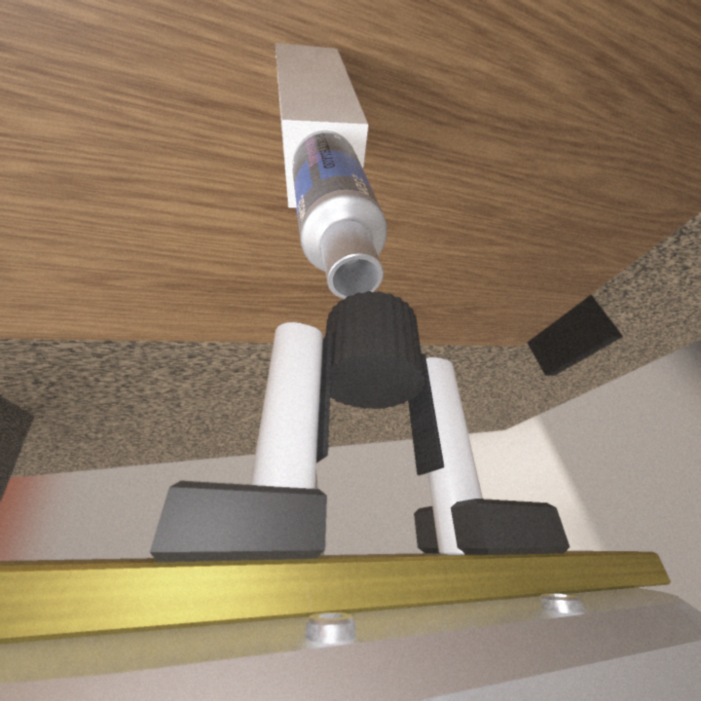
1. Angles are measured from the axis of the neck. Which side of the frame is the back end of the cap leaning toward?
Left

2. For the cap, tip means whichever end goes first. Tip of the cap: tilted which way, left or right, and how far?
11.2° to the right

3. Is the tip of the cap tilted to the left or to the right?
The tip is tilted to the right.

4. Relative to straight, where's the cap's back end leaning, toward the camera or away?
It's leaning toward the camera.

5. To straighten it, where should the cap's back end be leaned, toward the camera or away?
It should be leaned away from the camera.

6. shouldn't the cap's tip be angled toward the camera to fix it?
yes

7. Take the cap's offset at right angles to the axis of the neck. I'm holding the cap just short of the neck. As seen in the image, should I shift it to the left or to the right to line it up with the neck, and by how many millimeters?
To the left, 0.7 mm

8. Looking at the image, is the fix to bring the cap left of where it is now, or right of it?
The fix is to bring it left.
